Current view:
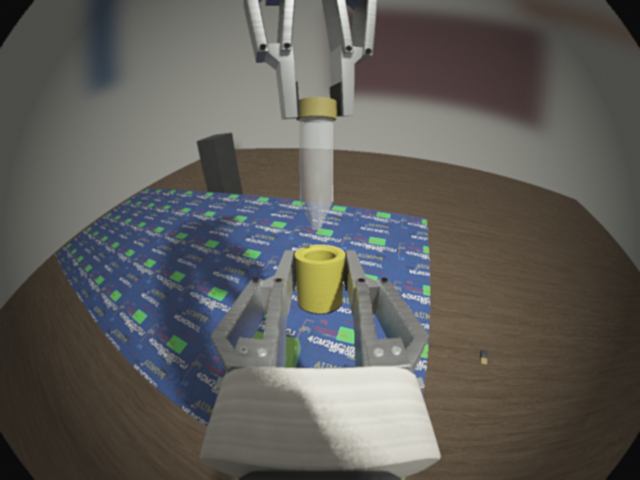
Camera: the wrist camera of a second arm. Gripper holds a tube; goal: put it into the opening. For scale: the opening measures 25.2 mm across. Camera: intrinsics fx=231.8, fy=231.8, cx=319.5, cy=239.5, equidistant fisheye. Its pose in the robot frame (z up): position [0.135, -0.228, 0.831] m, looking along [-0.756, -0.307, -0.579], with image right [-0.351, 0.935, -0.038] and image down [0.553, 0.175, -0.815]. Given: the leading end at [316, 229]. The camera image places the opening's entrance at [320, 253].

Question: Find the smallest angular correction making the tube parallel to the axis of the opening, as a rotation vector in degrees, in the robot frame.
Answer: [0, 0, 0]
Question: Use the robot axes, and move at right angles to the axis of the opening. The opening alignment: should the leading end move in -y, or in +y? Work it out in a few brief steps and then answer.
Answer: Move right ≈ 2.6 mm, along [-0.36, 0.93, -0.04]
Move away from the camera ≈ 0.4 mm, along [-0.89, -0.35, -0.29]
y: 2.6 × 0.93 + 0.4 × -0.35 = 2.3 mm
Final answer: +y
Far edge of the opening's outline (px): [319, 247]
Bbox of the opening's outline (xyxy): [304, 247, 335, 259]
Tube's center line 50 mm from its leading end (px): [316, 161]
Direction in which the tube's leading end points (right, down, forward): [0.00, 0.95, 0.32]
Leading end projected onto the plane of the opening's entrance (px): [316, 253]
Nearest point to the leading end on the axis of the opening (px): [320, 228]
